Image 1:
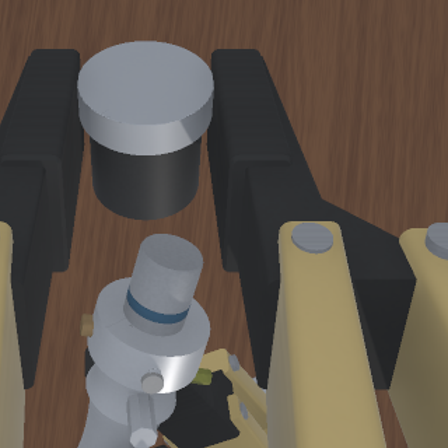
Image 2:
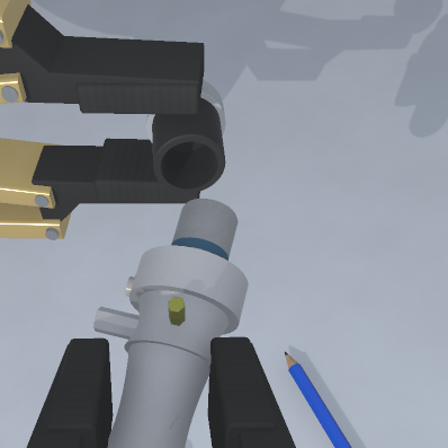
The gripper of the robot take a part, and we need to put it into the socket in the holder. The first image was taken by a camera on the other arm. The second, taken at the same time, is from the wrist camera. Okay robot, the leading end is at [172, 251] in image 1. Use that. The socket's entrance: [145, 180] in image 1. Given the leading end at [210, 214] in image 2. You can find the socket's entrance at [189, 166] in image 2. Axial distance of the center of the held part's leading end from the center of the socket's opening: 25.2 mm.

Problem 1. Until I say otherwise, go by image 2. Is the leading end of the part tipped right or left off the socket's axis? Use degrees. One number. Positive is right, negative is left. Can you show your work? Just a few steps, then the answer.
Leading end at [210, 214]
50 mm back along its center line: [155, 411]
If it were straight, that would be at [228, 397]
The difference has a component of 76.6 px left
At about 4.88 px/mm, that's 76.6 / 4.88 = 15.7 mm
Its back end leans asin(15.7 / 50) = 18° that way, so its leading end points right
Final answer: +18
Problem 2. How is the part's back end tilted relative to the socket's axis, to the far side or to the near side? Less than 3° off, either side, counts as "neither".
far side
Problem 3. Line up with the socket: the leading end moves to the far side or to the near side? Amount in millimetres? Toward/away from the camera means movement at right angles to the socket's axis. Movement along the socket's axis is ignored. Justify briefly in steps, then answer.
Image 2: leading end at [210, 214], socket at [189, 166]
Image 1: leading end at [172, 251], socket at [145, 180]
Let g be the gap along the axis, d the offset away from image 2's camera, and s the offset to the right in image 2
s ≈ 4.2 mm
In image 2 it looks 11.7 mm out along the axis: 0.63 g + 0.77 d - 0.02 s = 11.7
In image 1 it looks 5.8 mm across the axis (right is positive): -1.0 d + 0.07 s = 5.8
Solving: g = 25.4 mm, d = -5.5 mm
Final answer: far side, 5.5 mm
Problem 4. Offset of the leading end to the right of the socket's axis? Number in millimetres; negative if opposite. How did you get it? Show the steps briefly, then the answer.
Leading end at [210, 214], socket at [189, 166]
Gap along the axis ≈ 25.2 mm
Pushed straight in, it lands at [203, 147]
Its miss has a component of 15.6 px right
Scale that way ≈ 3.72 px/mm
Offset = 15.6 / 3.72 = 4.2 mm
Final answer: +4.2
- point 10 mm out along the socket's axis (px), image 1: [145, 217]
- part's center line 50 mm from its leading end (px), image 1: [119, 429]
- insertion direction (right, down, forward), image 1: [0.00, -0.80, -0.60]
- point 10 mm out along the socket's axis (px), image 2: [191, 191]
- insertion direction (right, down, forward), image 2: [-0.02, -0.83, 0.55]
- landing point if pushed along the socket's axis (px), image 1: [175, 166]
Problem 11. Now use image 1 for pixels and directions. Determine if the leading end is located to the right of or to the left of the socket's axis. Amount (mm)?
right, 5.7 mm
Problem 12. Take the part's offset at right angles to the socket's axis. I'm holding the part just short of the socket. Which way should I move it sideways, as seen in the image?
Left.
